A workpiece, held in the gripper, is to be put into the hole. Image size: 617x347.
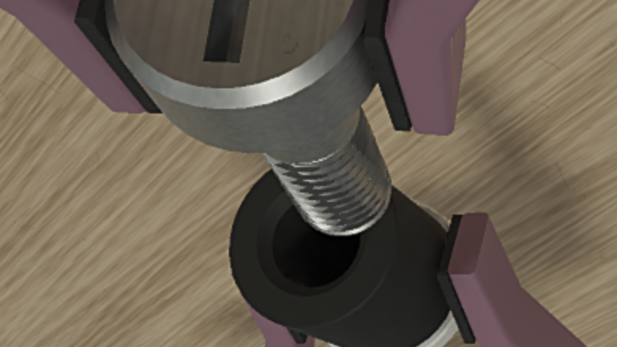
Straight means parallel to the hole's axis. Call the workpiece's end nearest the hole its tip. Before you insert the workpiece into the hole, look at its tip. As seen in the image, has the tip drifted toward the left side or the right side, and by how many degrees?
The left side, 12 degrees
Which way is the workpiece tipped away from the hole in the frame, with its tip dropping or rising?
dropping
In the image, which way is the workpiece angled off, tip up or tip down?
Tip down
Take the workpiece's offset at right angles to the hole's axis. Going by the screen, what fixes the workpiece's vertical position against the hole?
Bring it lower
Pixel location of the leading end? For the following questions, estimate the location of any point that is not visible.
(344, 193)
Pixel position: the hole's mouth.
(311, 237)
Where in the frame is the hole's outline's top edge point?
(313, 191)
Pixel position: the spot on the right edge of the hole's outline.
(356, 234)
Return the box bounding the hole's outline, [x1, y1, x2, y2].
[266, 191, 356, 284]
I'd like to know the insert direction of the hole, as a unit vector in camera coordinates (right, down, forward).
[0.24, 0.22, 0.95]
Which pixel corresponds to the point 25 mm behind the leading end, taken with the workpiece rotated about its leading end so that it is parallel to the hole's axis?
(271, 141)
